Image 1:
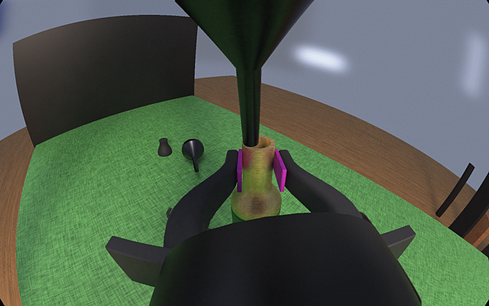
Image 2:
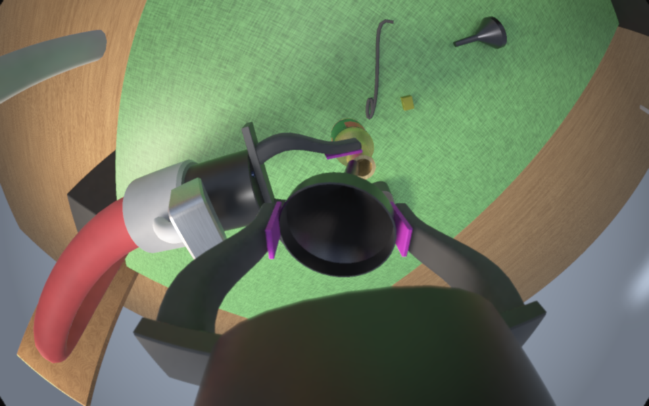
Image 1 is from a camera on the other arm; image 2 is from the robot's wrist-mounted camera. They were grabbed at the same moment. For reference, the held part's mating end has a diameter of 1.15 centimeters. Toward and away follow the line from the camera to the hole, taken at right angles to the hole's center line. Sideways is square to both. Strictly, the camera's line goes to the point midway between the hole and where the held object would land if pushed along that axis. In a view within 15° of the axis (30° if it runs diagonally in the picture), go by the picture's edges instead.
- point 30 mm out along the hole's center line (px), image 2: (370, 184)
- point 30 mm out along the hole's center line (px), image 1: (259, 95)
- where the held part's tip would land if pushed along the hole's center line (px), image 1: (250, 148)
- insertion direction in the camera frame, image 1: [0.01, 0.86, 0.51]
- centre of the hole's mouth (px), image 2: (362, 167)
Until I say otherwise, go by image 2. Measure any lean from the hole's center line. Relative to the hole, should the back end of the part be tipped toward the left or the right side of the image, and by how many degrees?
Toward the right side, 12 degrees
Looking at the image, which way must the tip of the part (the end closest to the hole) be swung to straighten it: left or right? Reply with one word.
left
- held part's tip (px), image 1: (250, 141)
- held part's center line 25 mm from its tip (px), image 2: (349, 179)
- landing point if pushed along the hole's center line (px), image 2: (352, 163)
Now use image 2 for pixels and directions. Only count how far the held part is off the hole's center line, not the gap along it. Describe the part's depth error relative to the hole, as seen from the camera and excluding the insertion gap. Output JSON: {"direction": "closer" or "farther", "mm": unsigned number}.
{"direction": "closer", "mm": 7}
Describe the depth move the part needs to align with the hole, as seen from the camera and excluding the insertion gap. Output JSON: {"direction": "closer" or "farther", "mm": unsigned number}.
{"direction": "farther", "mm": 7}
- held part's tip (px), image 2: (353, 165)
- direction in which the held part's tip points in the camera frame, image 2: [0.20, -0.50, 0.84]
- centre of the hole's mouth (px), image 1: (258, 142)
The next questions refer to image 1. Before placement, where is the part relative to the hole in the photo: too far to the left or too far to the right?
It's too far to the left.
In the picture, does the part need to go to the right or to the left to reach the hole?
It needs to go to the right.
